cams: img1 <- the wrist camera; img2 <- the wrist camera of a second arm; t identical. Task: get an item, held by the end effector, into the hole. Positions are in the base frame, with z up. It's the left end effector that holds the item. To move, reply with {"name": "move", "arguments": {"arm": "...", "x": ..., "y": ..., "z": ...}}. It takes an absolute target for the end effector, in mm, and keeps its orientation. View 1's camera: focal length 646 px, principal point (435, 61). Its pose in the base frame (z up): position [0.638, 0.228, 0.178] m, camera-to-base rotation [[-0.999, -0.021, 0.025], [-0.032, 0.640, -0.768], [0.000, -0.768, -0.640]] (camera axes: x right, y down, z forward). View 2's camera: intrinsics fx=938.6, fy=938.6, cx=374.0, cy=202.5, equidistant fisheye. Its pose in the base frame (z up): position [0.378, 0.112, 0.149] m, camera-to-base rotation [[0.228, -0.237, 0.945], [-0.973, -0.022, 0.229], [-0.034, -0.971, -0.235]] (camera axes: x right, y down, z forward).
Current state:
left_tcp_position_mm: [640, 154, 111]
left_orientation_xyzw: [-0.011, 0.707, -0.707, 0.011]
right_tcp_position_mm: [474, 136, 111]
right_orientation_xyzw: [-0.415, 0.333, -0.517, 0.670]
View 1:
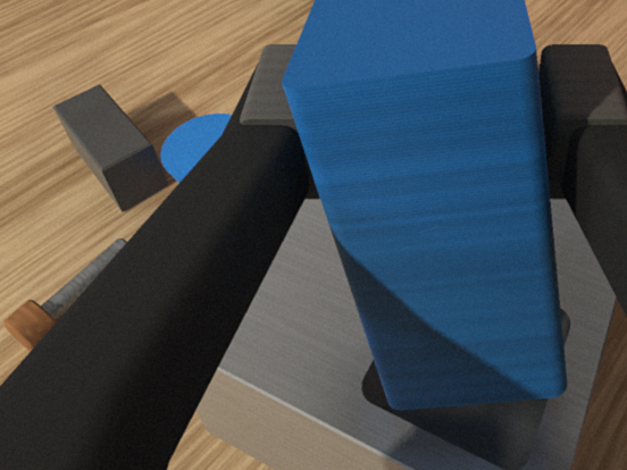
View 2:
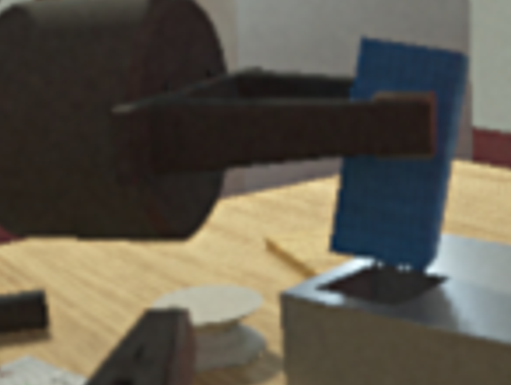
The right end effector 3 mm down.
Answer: {"name": "move", "arguments": {"arm": "right", "x": 474, "y": 136, "z": 108}}
